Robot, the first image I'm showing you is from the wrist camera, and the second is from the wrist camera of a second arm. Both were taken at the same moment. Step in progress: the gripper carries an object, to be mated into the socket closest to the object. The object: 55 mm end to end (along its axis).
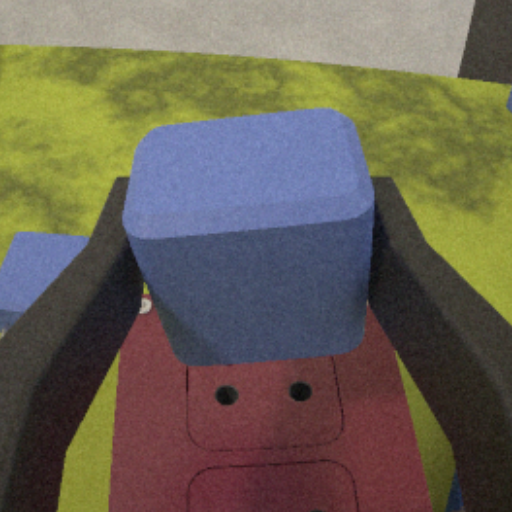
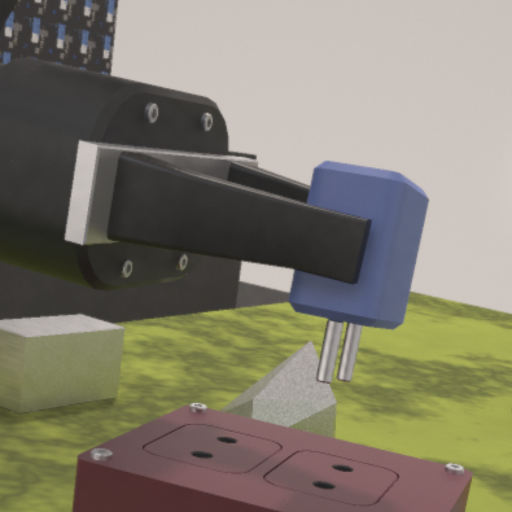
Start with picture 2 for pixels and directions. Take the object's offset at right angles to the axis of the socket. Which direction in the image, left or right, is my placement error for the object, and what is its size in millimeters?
Left, 4 mm

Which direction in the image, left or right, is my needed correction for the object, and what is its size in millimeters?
Right, 4 mm

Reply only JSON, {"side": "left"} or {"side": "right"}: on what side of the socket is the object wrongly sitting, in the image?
{"side": "left"}

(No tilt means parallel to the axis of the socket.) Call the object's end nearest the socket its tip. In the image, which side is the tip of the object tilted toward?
Left

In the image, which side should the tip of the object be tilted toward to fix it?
Right

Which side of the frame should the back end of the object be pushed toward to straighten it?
Left

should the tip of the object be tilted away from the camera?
yes

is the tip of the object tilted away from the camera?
no

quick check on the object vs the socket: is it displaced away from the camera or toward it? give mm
away from the camera, 1 mm

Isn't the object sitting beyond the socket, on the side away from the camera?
Yes

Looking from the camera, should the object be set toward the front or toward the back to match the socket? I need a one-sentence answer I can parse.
It should be set toward the front.
